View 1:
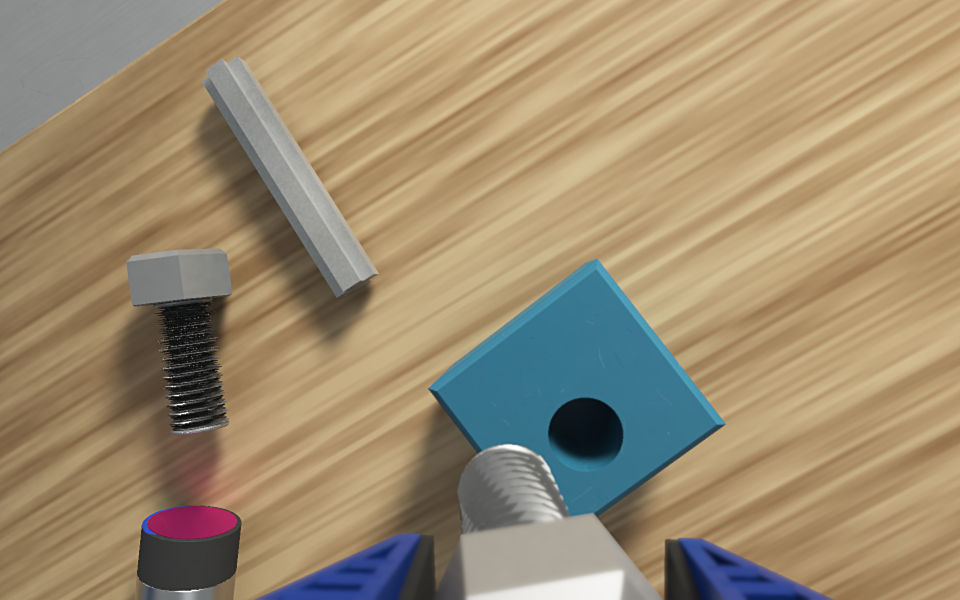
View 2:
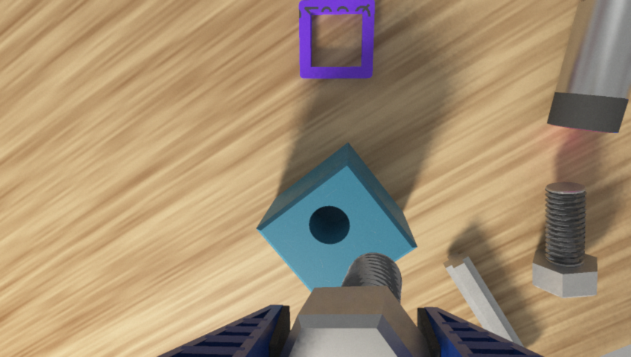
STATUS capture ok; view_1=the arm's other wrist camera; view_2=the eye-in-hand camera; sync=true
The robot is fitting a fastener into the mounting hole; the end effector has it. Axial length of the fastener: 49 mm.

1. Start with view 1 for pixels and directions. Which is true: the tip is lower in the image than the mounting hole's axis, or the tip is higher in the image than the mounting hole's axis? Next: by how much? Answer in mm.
Higher, 0.2 mm
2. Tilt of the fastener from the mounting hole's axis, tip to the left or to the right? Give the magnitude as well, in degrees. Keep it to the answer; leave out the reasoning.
Left, 9°
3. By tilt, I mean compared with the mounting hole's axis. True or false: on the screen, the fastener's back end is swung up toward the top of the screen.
False
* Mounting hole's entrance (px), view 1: (585, 434)
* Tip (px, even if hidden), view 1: (505, 488)
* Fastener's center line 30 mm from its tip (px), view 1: (532, 594)
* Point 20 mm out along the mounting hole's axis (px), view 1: (592, 458)
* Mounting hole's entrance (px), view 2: (329, 225)
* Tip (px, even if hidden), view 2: (374, 277)
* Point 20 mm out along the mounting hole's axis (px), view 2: (326, 246)
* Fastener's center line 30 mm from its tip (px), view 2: (361, 330)
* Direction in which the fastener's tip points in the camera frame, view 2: [0.25, -0.13, 0.96]
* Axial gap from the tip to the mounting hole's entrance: 40.4 mm
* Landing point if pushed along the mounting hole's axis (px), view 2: (368, 226)
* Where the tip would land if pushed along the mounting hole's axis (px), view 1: (515, 432)
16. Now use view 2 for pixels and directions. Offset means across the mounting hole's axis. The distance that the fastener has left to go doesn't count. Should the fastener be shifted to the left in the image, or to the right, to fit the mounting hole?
It should be shifted to the left.
